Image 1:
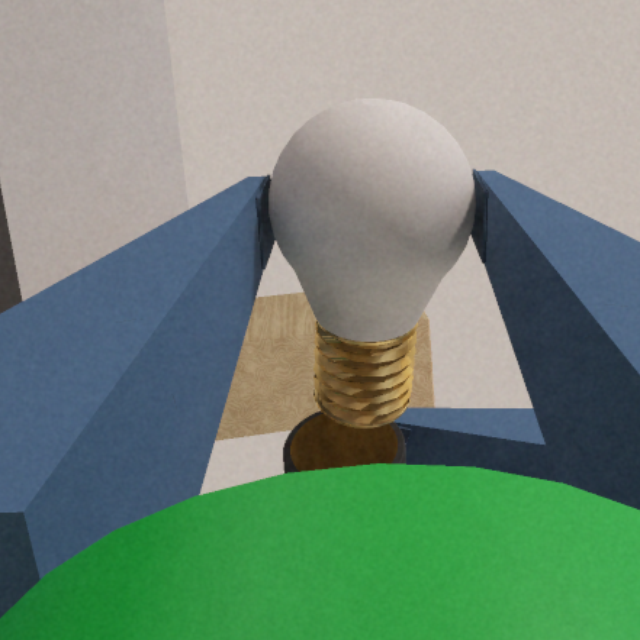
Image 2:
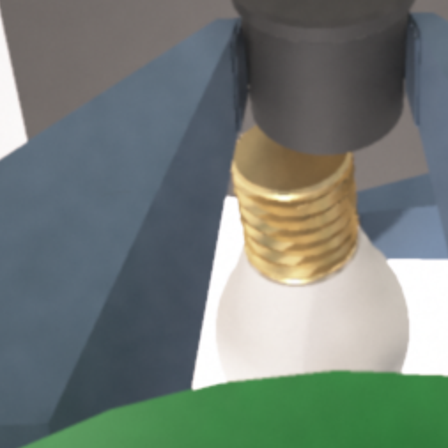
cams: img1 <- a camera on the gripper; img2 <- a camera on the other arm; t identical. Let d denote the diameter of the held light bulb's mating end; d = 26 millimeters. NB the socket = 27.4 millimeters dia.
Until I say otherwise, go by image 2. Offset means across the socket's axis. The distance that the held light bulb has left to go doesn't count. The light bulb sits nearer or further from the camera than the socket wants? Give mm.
Nearer, 5 mm.
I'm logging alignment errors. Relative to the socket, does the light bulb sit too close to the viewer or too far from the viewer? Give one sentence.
It sits too close to the viewer.
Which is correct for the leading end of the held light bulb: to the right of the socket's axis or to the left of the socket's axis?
left
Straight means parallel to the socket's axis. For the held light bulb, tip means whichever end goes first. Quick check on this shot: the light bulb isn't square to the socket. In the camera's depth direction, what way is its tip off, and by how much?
Away from the camera, 4°
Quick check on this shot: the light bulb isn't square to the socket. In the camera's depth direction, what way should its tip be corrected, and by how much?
Toward the camera, 4°
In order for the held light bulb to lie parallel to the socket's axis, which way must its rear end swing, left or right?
left
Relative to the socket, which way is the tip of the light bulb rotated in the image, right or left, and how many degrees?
Left, 3 degrees
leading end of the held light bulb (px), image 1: [362, 395]
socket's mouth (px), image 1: [344, 444]
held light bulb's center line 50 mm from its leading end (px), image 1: [371, 222]
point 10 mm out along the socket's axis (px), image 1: [342, 411]
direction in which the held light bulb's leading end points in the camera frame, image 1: [-0.05, 0.94, 0.35]
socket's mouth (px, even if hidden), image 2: [327, 101]
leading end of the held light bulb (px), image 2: [290, 150]
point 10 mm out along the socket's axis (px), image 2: [328, 136]
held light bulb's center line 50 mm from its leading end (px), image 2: [310, 309]
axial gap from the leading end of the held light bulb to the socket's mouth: 9 mm
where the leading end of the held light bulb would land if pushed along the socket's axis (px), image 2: [288, 118]
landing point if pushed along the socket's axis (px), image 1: [363, 423]
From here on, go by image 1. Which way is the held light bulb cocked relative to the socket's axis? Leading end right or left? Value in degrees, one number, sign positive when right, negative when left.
-4
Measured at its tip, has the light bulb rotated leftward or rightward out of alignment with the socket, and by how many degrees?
Leftward, 4°
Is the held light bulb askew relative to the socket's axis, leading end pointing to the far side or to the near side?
far side
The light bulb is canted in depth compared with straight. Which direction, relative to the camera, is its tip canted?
Away from the camera
